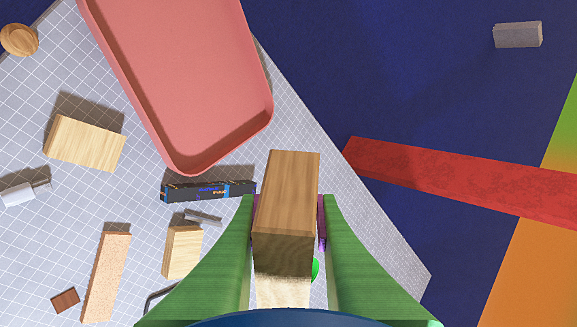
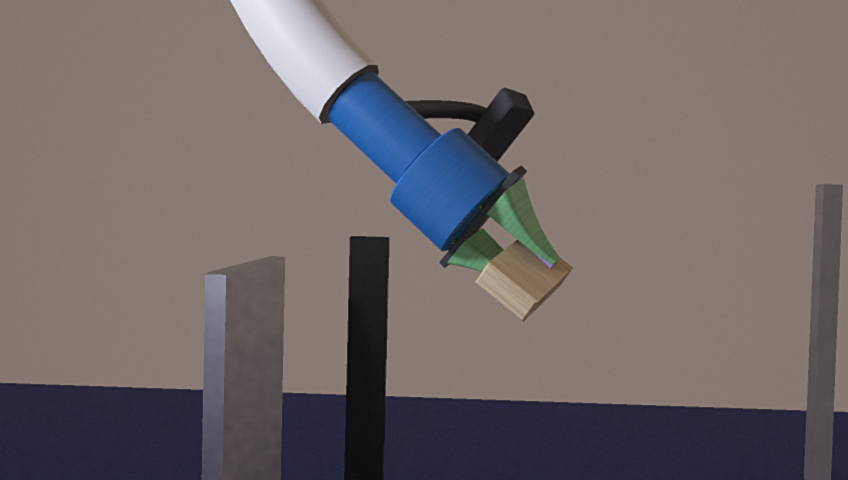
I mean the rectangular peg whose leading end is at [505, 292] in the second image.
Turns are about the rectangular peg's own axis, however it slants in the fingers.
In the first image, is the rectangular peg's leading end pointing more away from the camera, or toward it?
Away
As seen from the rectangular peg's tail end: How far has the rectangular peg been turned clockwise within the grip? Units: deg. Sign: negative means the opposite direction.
+5.8
